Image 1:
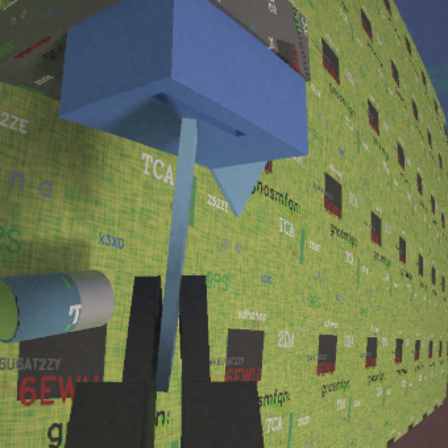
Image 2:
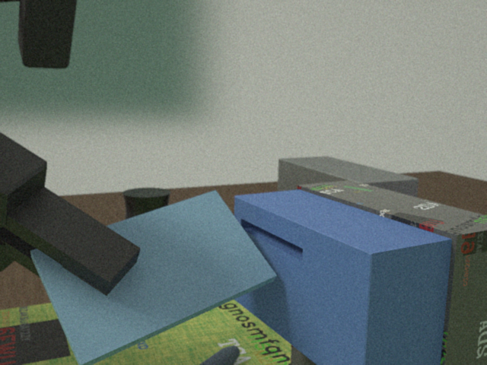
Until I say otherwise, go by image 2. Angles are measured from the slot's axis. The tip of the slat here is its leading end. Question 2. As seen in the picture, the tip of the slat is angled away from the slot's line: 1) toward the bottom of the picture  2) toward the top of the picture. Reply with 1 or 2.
2

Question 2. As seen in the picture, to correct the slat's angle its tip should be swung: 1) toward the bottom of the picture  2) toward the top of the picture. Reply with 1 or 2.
1

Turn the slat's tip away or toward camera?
toward

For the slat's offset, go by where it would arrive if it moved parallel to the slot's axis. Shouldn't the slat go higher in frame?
No

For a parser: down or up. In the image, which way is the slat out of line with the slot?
up

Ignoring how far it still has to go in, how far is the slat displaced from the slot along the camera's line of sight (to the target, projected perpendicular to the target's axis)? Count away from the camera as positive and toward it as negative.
+7 mm

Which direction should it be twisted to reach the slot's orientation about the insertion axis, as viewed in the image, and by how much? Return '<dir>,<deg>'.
counterclockwise,37.0

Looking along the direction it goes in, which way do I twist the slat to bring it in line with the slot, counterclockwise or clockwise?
Twist it 37.0° counterclockwise.

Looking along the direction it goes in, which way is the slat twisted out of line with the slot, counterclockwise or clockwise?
It's twisted 37.0° clockwise out of line.
